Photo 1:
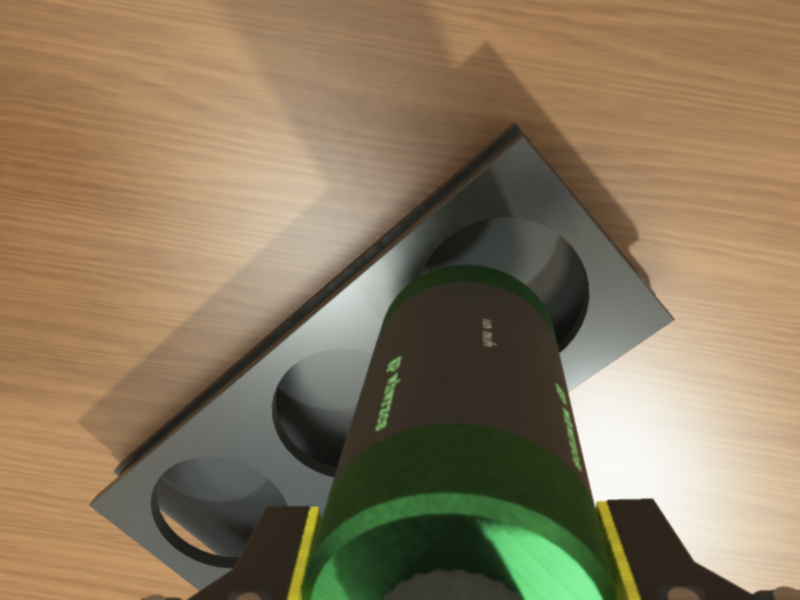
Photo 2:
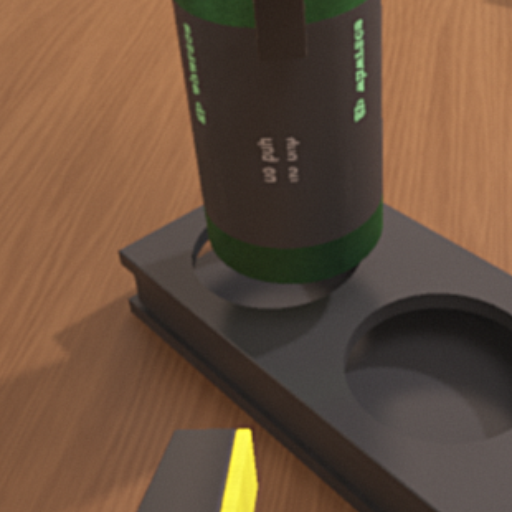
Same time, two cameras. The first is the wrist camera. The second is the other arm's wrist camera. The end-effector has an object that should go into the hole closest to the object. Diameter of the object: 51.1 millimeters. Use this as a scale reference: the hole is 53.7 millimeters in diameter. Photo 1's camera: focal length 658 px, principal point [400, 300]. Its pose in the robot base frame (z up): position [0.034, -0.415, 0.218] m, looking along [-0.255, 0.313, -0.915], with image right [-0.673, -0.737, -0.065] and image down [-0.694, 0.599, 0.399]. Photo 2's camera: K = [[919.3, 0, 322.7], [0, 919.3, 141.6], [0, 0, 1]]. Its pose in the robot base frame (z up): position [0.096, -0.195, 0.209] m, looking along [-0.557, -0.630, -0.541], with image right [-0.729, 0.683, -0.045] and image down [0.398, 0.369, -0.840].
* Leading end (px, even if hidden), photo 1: [466, 342]
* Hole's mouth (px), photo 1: [502, 299]
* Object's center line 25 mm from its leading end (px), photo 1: [464, 386]
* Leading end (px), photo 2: [296, 227]
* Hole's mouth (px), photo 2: [277, 248]
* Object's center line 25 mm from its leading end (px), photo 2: [290, 158]
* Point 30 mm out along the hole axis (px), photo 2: [270, 169]
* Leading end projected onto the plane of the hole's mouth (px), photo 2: [299, 271]
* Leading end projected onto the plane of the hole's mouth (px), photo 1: [464, 318]
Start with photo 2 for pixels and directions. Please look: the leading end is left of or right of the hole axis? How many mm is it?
6 mm right
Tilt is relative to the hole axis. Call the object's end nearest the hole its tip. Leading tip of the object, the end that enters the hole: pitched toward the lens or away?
Away
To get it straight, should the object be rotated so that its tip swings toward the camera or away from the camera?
Toward the camera
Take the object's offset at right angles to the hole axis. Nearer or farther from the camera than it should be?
nearer
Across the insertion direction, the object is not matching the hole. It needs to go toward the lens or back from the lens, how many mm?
Back from the lens, 12 mm.
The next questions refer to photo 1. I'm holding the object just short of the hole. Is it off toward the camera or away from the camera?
It's off away from the camera.
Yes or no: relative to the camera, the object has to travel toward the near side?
Yes
